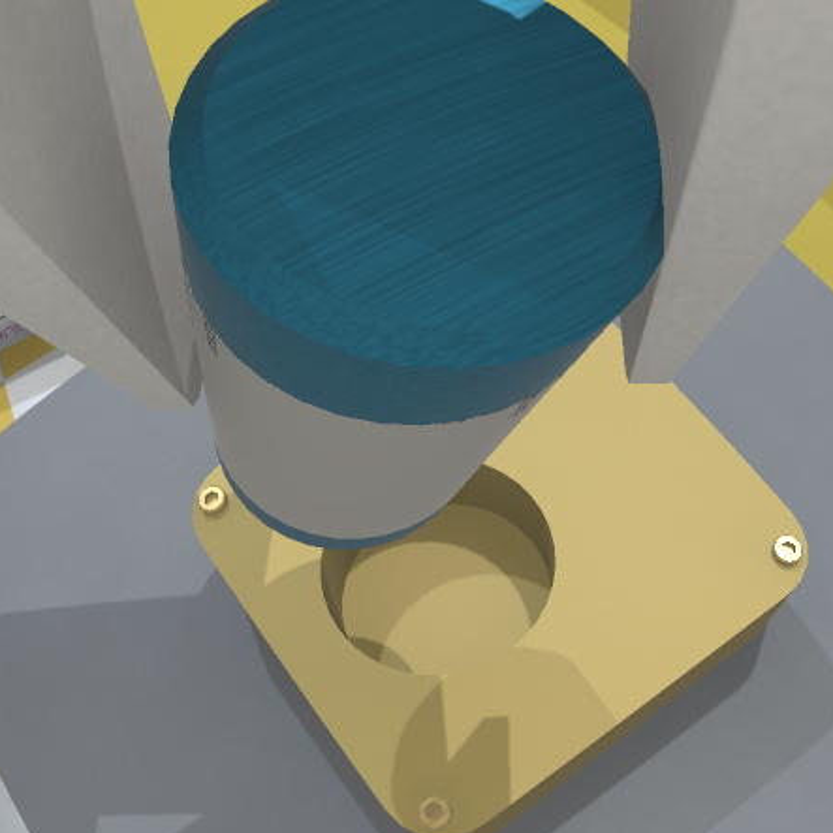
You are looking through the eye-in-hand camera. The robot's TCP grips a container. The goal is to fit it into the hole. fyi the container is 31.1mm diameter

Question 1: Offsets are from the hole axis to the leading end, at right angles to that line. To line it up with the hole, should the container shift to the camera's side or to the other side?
the camera's side

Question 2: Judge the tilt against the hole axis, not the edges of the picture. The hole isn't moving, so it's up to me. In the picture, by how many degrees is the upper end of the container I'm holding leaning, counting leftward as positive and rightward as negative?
-11°

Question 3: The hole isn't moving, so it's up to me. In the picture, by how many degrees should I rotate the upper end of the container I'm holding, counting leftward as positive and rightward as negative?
11°

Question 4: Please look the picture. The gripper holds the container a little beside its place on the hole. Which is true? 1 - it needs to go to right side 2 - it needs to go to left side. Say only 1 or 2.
1

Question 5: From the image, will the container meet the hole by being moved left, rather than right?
No

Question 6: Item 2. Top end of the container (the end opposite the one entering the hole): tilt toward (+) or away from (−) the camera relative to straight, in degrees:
17°
